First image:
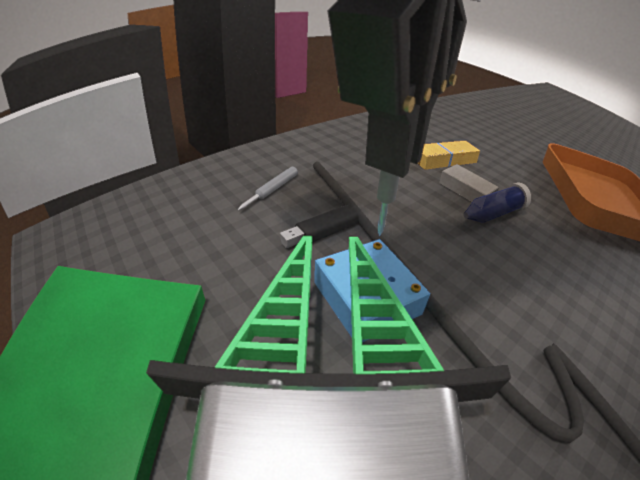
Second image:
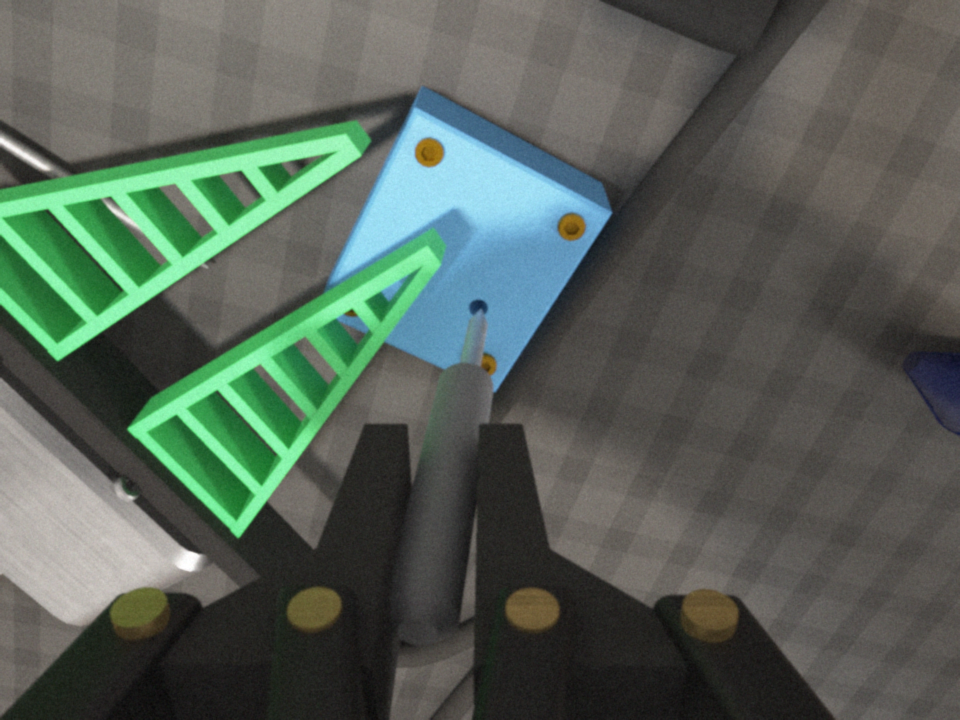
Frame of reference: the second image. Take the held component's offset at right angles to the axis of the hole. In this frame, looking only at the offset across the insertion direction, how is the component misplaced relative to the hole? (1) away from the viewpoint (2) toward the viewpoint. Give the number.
2
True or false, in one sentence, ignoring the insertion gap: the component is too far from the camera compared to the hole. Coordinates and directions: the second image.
False, it is not too far from the camera.
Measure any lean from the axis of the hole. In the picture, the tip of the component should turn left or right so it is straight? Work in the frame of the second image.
left
